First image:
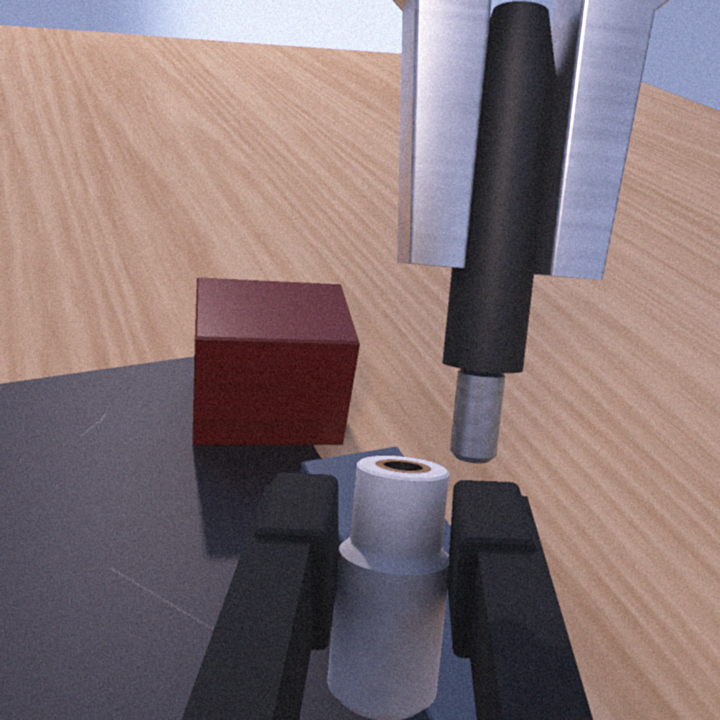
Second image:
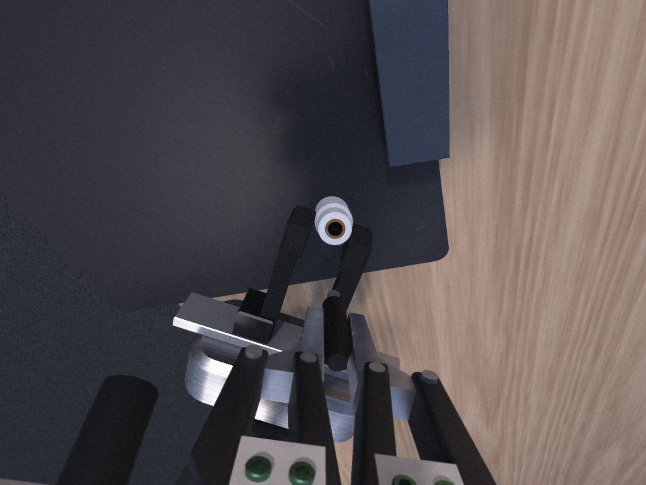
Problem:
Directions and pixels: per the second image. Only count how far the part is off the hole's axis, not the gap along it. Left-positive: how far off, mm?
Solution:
4.8 mm
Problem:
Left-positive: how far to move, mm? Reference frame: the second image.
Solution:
-4.8 mm
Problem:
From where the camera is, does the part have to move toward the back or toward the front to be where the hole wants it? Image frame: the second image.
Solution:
front
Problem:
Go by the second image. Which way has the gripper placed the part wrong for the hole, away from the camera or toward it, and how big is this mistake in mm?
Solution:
Away from the camera, 26.3 mm.
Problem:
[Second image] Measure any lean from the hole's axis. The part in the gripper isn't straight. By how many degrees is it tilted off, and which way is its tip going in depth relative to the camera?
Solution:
2.1°, tip toward the camera
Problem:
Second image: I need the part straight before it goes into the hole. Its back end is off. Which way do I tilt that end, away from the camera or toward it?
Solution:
Toward the camera.
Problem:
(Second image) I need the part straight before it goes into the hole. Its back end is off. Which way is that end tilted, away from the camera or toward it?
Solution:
Away from the camera.
